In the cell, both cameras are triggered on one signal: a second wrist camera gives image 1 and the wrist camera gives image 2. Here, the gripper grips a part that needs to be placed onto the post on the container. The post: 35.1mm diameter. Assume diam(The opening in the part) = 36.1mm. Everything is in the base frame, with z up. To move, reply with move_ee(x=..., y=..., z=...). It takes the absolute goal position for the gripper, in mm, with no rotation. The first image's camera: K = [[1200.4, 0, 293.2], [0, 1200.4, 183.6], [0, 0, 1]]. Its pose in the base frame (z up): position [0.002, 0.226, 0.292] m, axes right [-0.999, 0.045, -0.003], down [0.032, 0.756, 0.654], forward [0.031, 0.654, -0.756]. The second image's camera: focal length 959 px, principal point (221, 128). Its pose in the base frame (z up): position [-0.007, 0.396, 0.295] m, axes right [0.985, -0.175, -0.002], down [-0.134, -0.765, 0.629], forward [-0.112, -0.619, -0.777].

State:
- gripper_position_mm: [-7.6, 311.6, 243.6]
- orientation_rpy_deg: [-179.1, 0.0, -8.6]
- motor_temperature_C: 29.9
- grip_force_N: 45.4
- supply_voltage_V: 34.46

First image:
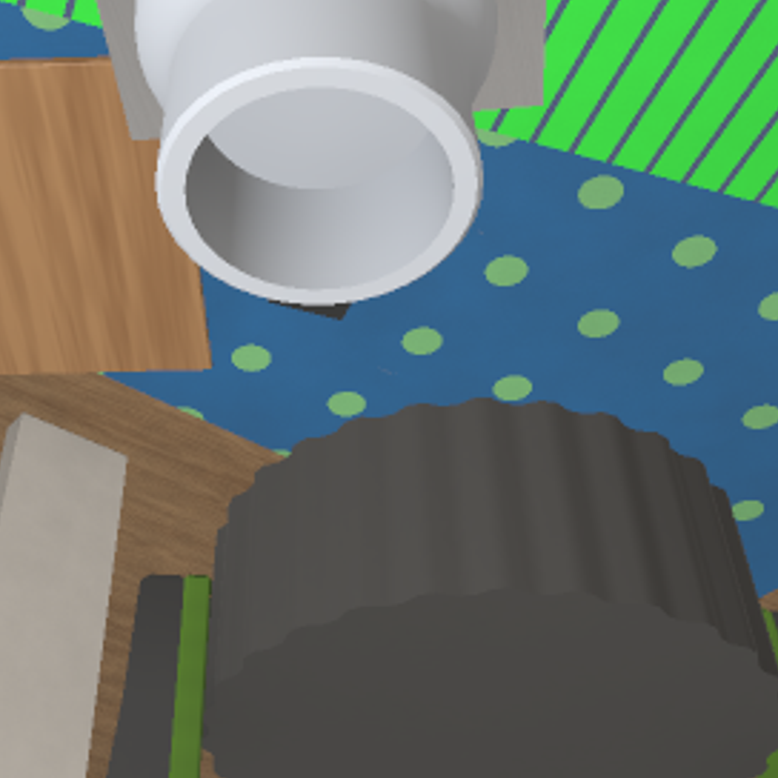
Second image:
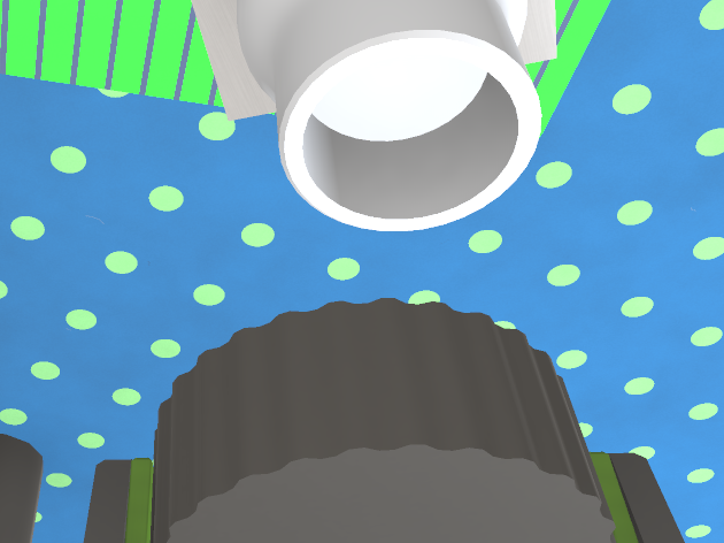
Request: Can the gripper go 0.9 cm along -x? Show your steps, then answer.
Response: Now at [-7.6, 311.6, 243.6]
Move by [-9.0, 0.0, 0.0]
x: -7.6 - 9.0 = -16.6
y: 311.6 + 0.0 = 311.6
z: 243.6 + 0.0 = 243.6
Final answer: move_ee(x=-16.6, y=311.6, z=243.6)
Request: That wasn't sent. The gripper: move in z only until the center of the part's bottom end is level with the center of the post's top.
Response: move_ee(x=-7.6, y=311.6, z=199.8)
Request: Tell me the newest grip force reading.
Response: 45.4 N
